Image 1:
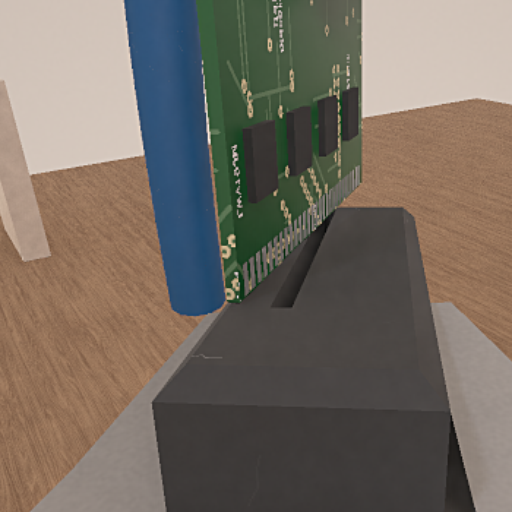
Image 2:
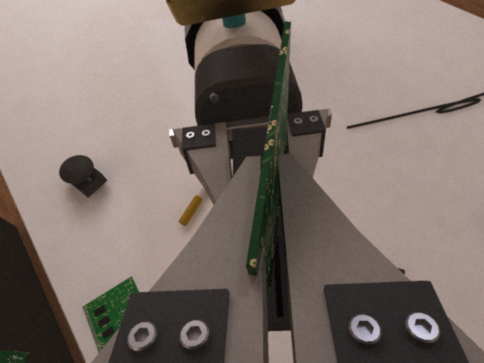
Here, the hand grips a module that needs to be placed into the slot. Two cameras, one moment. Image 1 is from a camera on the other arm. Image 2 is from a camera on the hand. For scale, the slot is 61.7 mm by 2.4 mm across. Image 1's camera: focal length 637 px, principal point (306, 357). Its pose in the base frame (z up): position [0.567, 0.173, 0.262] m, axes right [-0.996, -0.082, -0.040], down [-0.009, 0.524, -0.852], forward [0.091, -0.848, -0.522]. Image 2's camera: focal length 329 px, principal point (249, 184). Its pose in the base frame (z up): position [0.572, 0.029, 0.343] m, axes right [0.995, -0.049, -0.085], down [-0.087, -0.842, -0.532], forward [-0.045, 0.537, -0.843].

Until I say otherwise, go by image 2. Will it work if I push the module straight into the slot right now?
No. Swing the module's rear end 4 degrees closer to the camera, pivoting on its leading end. Twist it 10 degrees counterclockwise, as seen from its rear end. Then slide it straight in.

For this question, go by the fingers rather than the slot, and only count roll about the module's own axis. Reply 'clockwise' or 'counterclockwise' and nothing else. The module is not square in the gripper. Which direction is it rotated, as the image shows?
clockwise
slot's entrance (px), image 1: (312, 243)
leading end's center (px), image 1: (312, 227)
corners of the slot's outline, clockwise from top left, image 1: (324, 209), (336, 209), (292, 307), (270, 307)
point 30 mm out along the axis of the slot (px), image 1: (307, 20)
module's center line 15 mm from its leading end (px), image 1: (308, 121)
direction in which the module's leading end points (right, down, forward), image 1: [0.04, 0.89, 0.45]
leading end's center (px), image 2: (274, 228)
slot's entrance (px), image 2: (275, 230)
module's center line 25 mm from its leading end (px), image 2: (274, 200)
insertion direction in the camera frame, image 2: [0.08, 0.40, 0.92]
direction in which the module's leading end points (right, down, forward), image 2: [0.08, 0.47, 0.88]
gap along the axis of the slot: 2.4 mm
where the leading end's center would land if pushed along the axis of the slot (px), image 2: (274, 230)
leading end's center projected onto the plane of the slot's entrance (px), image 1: (313, 243)

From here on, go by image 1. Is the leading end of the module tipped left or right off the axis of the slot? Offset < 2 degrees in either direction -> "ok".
ok
